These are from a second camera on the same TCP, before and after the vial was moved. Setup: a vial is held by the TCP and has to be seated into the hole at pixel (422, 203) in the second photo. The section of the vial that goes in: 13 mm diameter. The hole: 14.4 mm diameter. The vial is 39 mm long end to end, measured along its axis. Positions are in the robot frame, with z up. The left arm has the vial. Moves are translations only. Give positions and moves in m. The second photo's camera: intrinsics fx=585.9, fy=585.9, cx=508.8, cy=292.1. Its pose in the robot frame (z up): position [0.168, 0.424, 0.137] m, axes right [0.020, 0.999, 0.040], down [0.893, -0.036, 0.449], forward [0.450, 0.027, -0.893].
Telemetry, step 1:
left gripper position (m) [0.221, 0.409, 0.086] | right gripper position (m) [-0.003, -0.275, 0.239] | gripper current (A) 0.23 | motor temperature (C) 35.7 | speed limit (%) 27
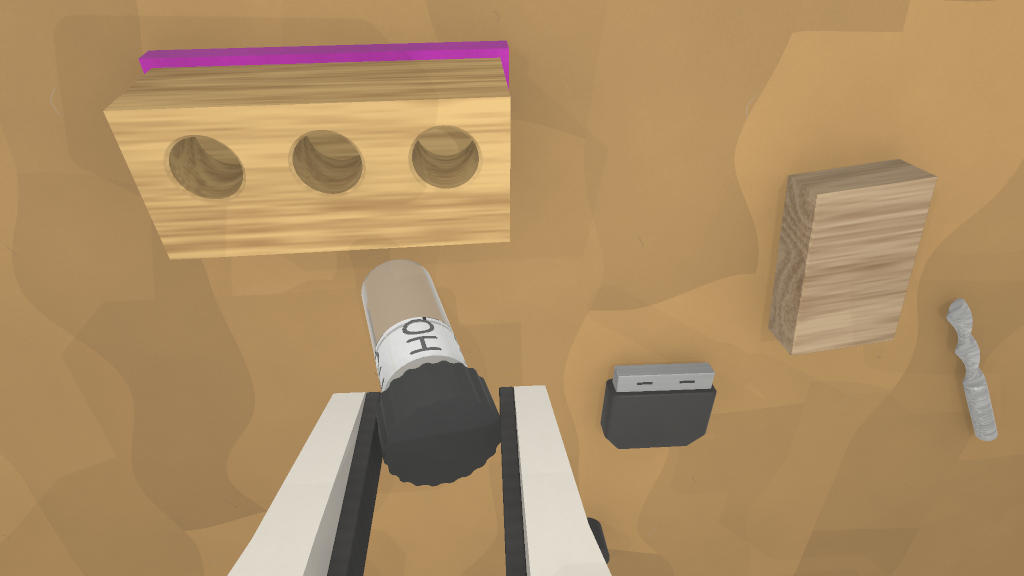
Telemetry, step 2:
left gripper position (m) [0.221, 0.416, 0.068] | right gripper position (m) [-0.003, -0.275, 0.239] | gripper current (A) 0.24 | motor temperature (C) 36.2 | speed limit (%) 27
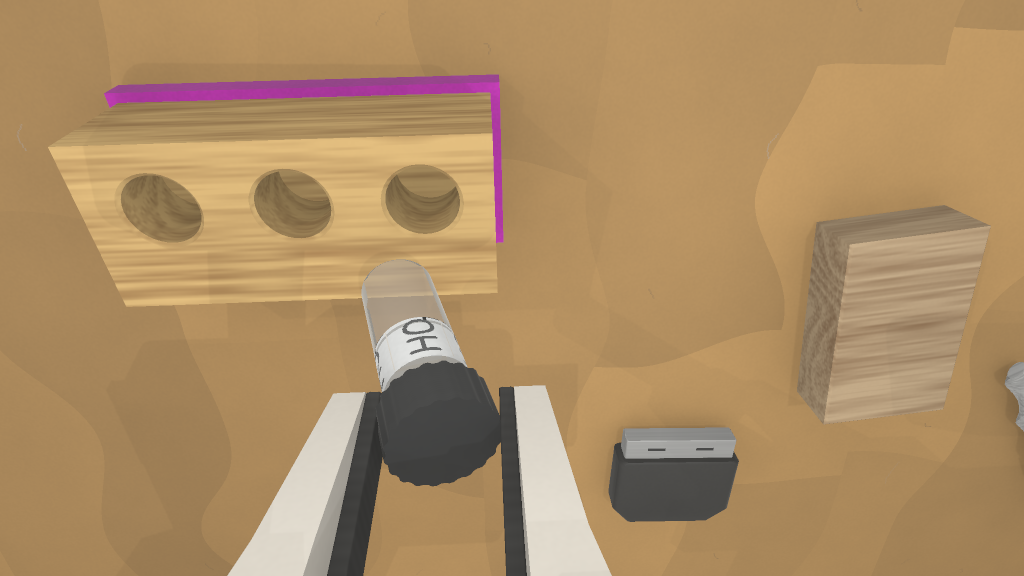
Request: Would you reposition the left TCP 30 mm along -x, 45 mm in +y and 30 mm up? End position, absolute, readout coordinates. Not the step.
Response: [0.191, 0.461, 0.098]
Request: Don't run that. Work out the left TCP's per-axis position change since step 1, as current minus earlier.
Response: [0.000, 0.007, -0.018]
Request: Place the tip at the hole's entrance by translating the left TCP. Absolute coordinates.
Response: [0.209, 0.421, 0.057]
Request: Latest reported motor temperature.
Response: 36.2 C
